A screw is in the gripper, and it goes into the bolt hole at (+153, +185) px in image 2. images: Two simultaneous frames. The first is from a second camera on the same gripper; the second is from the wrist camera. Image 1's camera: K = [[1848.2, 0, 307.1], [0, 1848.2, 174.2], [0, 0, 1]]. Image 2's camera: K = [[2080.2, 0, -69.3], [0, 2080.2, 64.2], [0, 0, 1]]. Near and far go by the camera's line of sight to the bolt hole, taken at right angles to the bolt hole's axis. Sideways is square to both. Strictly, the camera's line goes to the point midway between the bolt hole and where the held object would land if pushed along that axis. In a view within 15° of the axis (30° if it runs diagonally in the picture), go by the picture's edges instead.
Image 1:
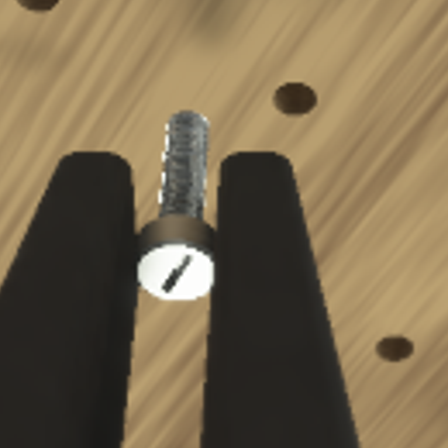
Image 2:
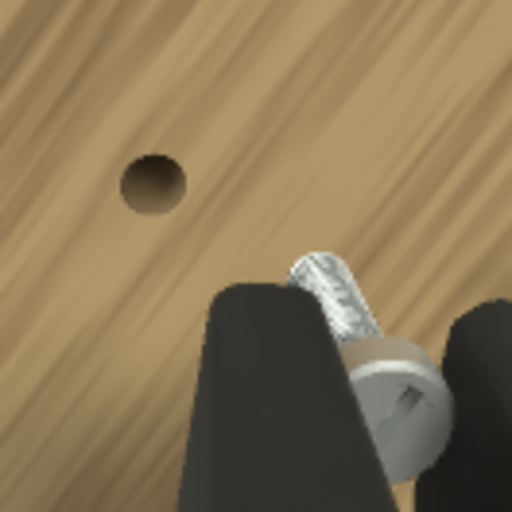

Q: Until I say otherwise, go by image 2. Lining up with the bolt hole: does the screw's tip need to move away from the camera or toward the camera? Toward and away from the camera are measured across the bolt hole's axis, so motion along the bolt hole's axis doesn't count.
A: toward
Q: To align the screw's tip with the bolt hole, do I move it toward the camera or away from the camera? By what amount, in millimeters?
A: toward, 7.0 mm
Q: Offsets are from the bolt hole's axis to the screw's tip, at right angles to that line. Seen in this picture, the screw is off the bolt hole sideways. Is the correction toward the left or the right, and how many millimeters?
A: Toward the left, 7.5 mm
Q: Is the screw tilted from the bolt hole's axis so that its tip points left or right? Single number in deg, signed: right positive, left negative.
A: 0
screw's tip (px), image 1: (188, 124)
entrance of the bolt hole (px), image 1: (294, 99)
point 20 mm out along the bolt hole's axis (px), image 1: (293, 246)
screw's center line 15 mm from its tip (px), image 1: (179, 239)
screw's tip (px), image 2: (318, 279)
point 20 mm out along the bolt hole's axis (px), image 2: (196, 318)
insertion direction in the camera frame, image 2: [-0.02, -0.32, 0.95]
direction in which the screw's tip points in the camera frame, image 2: [-0.02, -0.32, 0.95]
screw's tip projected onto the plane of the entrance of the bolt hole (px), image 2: (298, 235)
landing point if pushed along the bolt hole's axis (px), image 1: (191, 76)
